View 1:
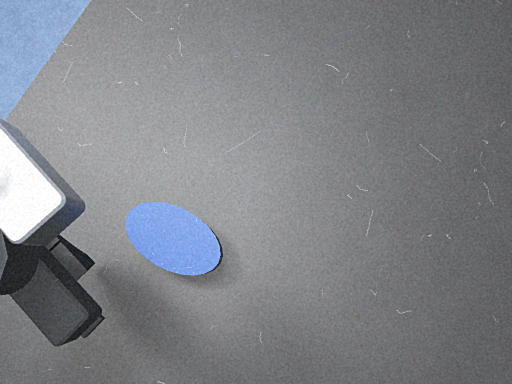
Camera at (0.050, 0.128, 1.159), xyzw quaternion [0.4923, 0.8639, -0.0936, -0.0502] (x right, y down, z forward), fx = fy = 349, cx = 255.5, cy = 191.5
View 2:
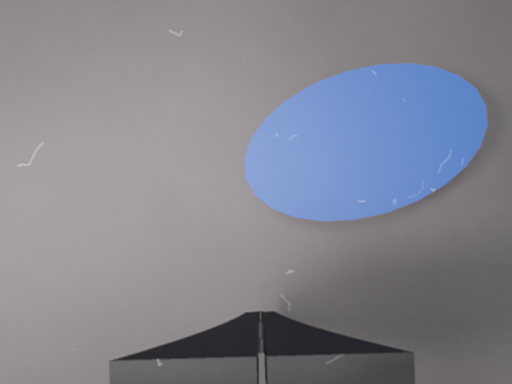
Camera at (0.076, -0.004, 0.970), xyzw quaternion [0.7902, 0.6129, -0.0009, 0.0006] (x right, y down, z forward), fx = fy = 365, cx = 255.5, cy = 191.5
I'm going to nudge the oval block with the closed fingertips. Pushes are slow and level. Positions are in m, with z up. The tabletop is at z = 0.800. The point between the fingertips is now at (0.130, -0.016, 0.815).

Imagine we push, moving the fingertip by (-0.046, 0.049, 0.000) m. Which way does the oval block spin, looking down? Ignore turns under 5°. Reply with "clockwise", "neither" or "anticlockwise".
neither
